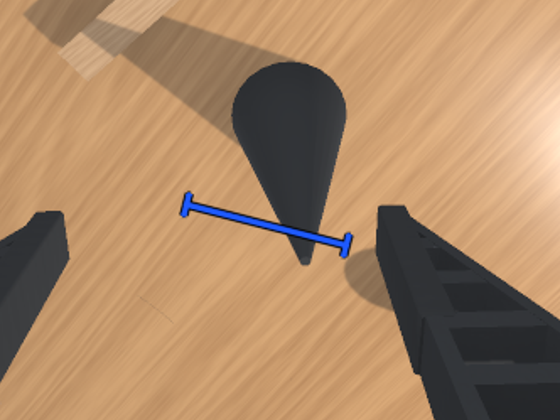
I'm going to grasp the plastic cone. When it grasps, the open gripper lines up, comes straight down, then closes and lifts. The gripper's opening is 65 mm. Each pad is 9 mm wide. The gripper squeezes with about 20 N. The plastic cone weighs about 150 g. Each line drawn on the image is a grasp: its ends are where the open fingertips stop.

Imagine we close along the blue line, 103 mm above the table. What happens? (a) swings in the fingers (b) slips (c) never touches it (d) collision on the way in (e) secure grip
e
